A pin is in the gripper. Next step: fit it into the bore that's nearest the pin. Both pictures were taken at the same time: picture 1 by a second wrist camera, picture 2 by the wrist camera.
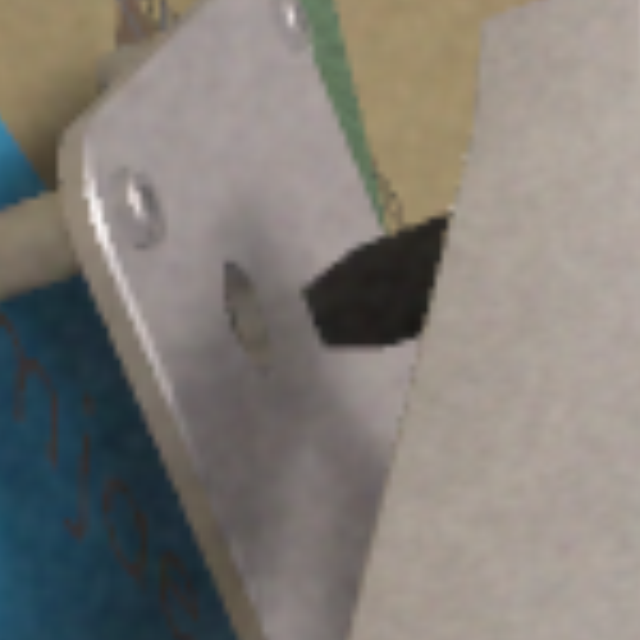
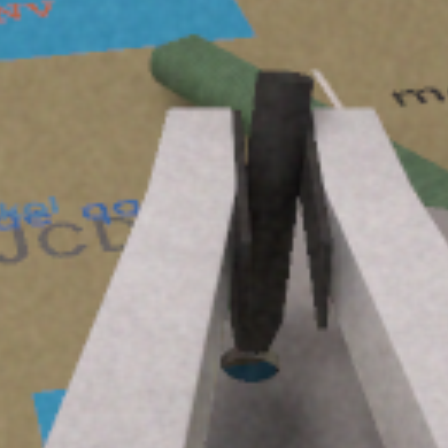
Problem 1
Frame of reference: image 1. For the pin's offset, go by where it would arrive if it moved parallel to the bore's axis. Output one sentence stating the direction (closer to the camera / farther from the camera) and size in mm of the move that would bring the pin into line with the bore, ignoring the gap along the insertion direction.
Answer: Move it 3 mm farther from the camera.
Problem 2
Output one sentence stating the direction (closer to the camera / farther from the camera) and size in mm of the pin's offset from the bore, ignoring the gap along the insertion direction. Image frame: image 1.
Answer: The pin is 3 mm closer to the camera.
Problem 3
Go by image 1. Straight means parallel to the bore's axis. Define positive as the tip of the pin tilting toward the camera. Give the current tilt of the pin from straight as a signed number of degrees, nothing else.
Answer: 16
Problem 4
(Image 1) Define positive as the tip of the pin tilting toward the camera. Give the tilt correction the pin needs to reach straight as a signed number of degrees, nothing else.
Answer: -16
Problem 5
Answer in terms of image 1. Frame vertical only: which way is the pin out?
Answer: Toward the bottom
